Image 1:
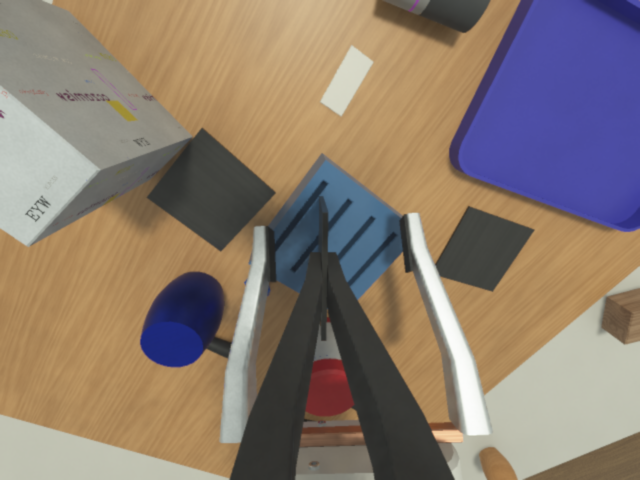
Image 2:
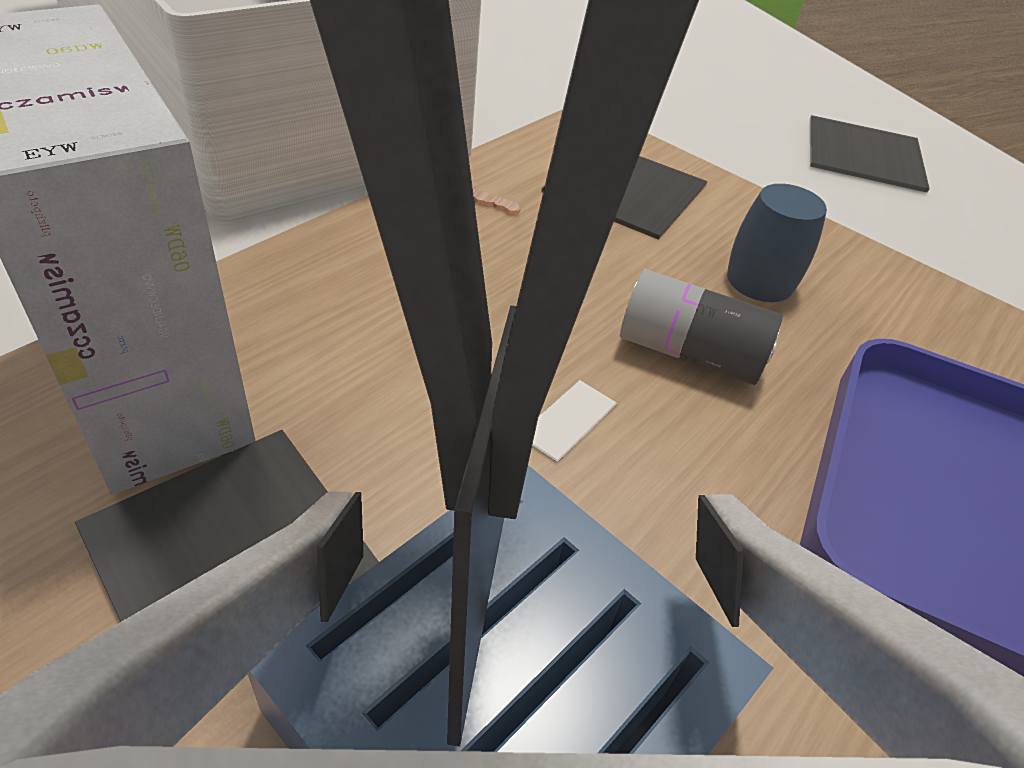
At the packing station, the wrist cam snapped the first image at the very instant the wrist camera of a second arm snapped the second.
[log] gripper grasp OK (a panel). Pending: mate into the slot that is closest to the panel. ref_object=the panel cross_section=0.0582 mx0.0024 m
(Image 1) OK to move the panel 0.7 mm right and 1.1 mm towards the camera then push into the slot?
Not yet. Tilt the panel's back end 10 deg away from the camera, pivoting on its leading end. Twist it 36 deg clockwise, as seen from its back end. Then make that move, and guide it straight in.
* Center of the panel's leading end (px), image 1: (320, 243)
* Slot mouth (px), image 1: (320, 237)
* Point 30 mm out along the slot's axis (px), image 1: (325, 260)
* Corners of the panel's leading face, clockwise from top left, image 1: (319, 195), (323, 195), (322, 287), (318, 287)
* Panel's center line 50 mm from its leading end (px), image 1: (323, 272)
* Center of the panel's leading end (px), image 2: (479, 614)
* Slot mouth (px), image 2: (480, 623)
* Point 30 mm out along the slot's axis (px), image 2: (491, 548)
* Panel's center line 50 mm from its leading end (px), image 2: (492, 430)
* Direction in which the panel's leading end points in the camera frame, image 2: [-0.07, 0.82, 0.57]
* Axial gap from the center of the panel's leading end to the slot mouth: 6.1 mm
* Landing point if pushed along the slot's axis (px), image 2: (478, 628)
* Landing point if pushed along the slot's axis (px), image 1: (319, 239)

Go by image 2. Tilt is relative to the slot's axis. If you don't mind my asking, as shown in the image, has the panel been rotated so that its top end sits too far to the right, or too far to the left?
Its top end sits 3° too far to the left.

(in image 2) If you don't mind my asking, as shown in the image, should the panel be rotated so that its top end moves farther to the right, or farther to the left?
Its top end should move 3° farther to the right.
